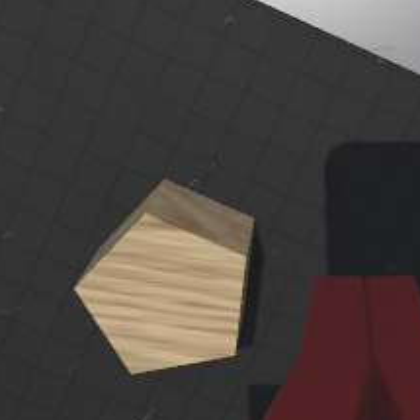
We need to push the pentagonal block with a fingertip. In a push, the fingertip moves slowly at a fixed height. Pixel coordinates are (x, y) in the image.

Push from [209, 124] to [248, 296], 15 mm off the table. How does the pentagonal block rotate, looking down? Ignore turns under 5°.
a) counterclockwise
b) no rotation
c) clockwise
c
